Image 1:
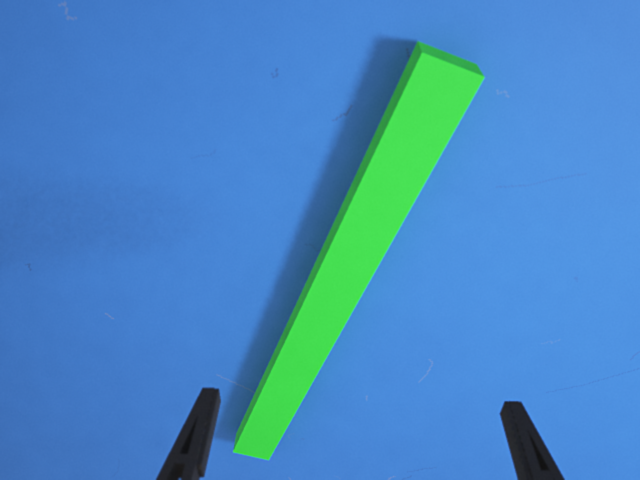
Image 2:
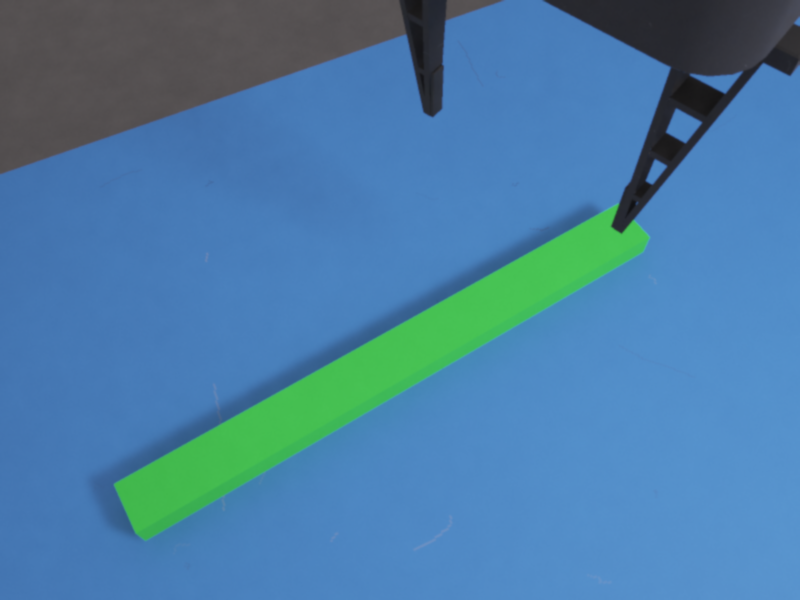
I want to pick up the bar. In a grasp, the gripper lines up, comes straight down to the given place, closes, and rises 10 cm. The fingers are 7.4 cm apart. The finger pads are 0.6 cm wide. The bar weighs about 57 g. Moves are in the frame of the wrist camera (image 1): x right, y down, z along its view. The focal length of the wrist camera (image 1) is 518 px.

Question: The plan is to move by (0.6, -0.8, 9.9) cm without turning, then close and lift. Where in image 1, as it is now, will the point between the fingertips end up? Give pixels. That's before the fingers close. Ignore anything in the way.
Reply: (357, 314)

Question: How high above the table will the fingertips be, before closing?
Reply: 0.6 cm

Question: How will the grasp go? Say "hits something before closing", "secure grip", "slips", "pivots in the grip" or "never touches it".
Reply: secure grip
